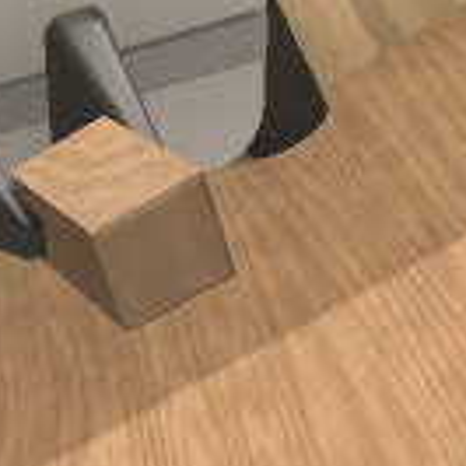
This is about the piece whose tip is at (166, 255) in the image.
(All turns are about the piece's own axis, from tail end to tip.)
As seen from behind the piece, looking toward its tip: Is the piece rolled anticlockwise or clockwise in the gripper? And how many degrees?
15° clockwise
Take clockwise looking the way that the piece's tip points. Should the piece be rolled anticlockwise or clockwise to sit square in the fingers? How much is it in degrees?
15° anticlockwise
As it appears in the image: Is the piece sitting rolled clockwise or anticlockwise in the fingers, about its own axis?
anticlockwise
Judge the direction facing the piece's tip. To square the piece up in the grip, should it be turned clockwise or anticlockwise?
clockwise
